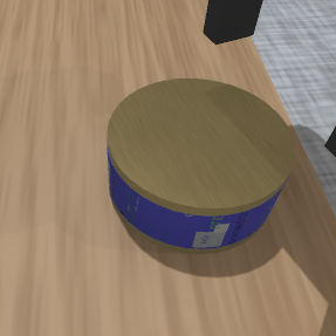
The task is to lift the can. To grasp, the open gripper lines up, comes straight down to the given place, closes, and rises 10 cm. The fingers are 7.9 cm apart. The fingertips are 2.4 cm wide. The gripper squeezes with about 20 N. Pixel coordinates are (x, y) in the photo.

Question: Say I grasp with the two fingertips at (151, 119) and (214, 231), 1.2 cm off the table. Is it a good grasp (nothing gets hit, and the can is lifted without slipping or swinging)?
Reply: No
